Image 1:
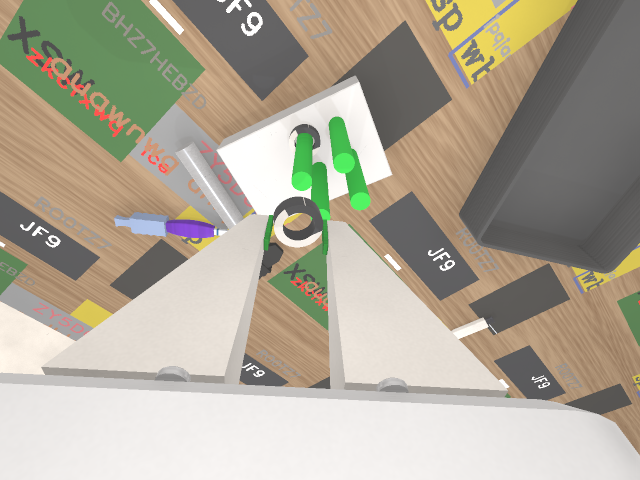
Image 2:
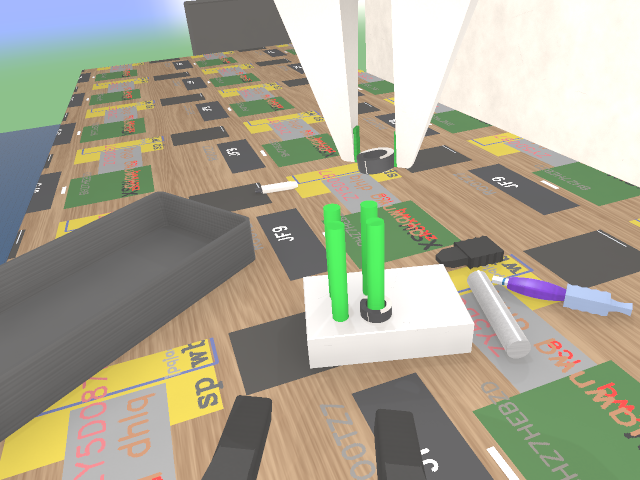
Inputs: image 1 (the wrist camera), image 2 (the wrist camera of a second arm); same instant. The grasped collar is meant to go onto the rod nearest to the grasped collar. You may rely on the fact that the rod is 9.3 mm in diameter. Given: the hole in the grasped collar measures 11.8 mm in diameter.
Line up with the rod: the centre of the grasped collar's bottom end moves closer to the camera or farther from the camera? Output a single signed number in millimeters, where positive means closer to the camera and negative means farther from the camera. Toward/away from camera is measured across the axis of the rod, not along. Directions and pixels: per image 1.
1.7
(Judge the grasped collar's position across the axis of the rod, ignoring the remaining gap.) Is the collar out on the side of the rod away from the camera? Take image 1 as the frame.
Yes
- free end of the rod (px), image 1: (301, 181)
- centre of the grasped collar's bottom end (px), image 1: (297, 217)
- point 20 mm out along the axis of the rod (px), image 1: (300, 202)
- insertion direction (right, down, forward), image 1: [-0.01, -0.56, 0.83]
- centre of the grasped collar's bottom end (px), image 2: (377, 167)
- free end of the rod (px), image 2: (374, 221)
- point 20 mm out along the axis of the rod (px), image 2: (374, 185)
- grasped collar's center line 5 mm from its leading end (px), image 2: (375, 157)
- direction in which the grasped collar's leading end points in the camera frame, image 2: [0.20, 0.88, 0.44]
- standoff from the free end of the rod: 29.0 mm
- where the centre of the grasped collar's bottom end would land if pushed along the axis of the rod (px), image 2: (377, 220)
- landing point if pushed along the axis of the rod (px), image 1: (299, 184)
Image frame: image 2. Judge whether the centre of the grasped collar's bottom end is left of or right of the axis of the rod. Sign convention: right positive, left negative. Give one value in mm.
1.3
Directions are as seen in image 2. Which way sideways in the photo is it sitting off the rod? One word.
right
